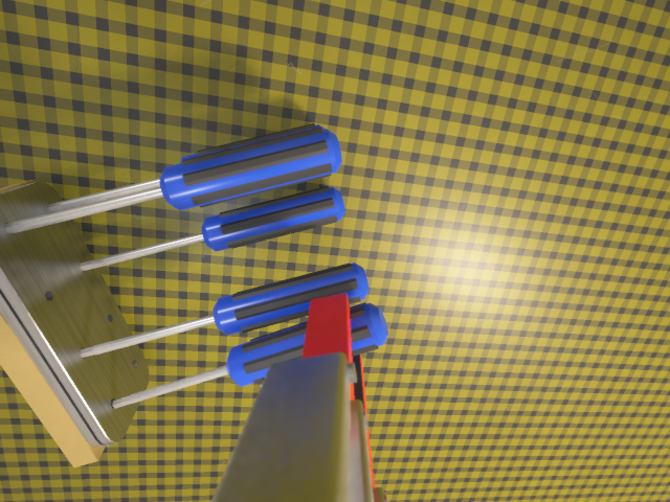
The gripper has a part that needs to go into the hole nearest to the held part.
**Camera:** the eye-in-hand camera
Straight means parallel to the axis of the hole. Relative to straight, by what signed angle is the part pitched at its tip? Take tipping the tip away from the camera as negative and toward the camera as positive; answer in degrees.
-16.2°
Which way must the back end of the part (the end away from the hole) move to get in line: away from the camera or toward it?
Away from the camera
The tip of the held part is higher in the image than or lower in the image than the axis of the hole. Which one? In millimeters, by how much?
0.6 mm lower
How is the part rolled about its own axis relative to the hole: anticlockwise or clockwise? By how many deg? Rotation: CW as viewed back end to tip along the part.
Unclear from this view: somewhere between 8.0 deg clockwise and 39.0 deg anticlockwise. A closer look or another angle would help.
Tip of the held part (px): (115, 404)
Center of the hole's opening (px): (113, 403)
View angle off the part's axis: 43.9 deg
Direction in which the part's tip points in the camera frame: [-0.92, 0.33, 0.21]
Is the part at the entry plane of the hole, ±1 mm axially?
Yes
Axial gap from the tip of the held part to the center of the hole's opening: 0.6 mm
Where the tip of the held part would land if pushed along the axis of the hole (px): (114, 404)
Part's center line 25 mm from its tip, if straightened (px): (168, 389)
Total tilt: 16.2 deg
